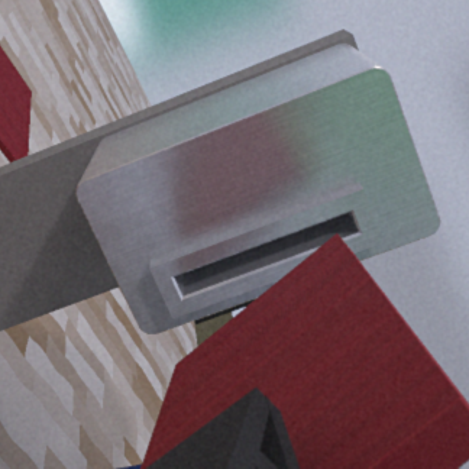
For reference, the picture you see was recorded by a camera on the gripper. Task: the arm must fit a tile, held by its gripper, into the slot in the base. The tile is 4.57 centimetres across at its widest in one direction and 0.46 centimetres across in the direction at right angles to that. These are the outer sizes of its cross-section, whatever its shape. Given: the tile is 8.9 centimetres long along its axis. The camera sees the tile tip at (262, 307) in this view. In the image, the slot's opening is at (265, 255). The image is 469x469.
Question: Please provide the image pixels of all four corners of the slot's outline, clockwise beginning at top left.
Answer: (173, 278), (351, 212), (359, 233), (182, 297)
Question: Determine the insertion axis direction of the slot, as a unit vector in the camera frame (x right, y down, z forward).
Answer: [0.02, -0.25, 0.97]
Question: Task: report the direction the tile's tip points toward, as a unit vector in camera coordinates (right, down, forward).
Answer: [0.10, 0.01, 0.99]
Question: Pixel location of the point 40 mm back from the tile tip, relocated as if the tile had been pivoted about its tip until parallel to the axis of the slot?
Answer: (283, 435)
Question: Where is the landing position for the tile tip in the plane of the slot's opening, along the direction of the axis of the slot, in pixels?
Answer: (254, 262)
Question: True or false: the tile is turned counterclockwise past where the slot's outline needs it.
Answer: True
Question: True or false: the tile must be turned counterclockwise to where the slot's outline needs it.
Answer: False
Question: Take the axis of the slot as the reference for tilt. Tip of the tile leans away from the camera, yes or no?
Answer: Yes
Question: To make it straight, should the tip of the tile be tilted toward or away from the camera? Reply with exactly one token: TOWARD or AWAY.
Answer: TOWARD
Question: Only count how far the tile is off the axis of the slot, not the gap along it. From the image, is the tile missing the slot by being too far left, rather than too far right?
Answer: Yes
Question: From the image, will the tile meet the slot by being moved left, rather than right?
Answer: No
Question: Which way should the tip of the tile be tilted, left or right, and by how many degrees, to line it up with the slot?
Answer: Left, 1.7 degrees
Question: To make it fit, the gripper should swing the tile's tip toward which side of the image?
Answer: Left
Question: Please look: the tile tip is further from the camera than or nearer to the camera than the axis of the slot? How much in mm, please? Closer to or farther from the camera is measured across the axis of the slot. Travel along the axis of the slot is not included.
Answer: Further, 1.4 mm
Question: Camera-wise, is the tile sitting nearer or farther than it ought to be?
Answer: farther
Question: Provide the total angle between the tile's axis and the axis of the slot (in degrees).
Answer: 15.6 degrees
